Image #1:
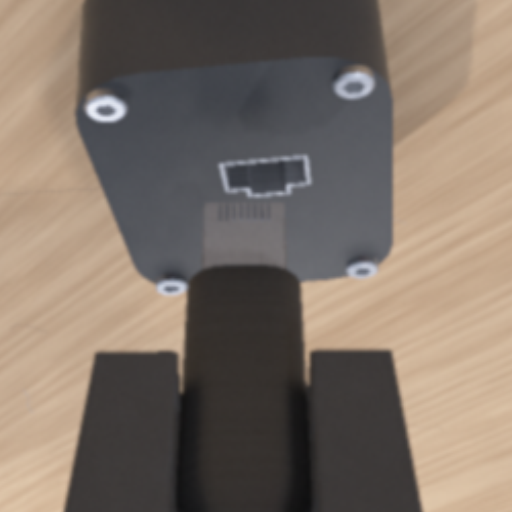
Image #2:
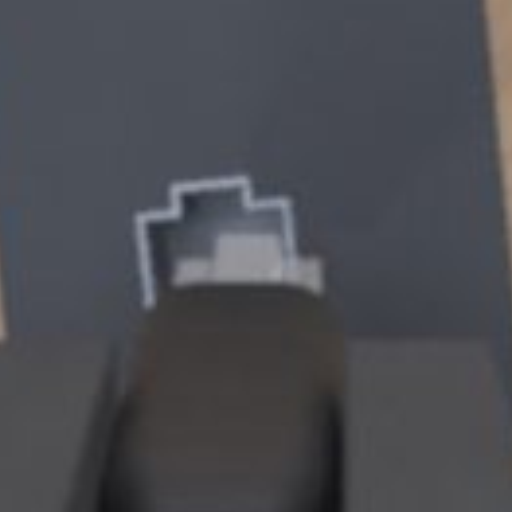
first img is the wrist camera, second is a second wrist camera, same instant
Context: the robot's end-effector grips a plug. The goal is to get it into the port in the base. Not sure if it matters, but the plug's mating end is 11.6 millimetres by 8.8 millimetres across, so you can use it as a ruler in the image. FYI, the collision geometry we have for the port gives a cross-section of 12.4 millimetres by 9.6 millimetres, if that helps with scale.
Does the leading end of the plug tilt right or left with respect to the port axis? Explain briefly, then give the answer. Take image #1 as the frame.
Leading end at [244, 217]
30 mm back along its center line: [244, 386]
If it were straight, that would be at [252, 418]
The difference has a component of 6.5 px left
At about 7.82 px/mm, that's 6.5 / 7.82 = 0.8 mm
Its tail end leans asin(0.8 / 30) = 2° that way, so its leading end points right
=> Right
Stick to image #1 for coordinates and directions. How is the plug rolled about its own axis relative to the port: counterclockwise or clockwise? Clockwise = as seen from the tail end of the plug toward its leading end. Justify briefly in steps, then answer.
Across its leading end, its midline runs from [205, 217] to [284, 217]
Matched to the port, that would run from [205, 220] to [283, 214]
So it's rolled about 7° clockwise
=> Clockwise
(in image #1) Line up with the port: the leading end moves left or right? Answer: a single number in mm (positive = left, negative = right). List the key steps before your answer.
Leading end at [244, 217], port at [265, 174]
Gap along the axis ≈ 9.3 mm
Pushed straight in, it lands at [242, 164]
Its miss has a component of 23.0 px left
Scale that way ≈ 6.54 px/mm
Offset = 23.0 / 6.54 = 3.5 mm
=> -3.5
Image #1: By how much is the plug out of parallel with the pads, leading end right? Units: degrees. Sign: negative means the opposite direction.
0
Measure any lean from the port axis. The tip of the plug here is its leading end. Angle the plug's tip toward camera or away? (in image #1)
toward
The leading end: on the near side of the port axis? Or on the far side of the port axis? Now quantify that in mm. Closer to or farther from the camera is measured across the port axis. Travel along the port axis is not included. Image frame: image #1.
3.2 mm to the near side
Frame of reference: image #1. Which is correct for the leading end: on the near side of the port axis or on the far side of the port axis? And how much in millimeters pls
3.2 mm to the near side
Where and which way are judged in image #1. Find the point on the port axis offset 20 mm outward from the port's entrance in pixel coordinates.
[272, 292]
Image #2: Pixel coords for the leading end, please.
[250, 295]
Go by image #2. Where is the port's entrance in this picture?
[217, 254]
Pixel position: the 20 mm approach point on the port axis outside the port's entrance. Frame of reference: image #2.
[192, 264]
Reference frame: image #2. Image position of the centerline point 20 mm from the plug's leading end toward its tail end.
[239, 383]
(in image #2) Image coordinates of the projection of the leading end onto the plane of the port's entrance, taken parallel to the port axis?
[259, 290]
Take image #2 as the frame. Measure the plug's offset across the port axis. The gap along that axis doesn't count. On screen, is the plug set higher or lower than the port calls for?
lower
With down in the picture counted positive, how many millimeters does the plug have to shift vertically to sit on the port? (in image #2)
-3.1 mm
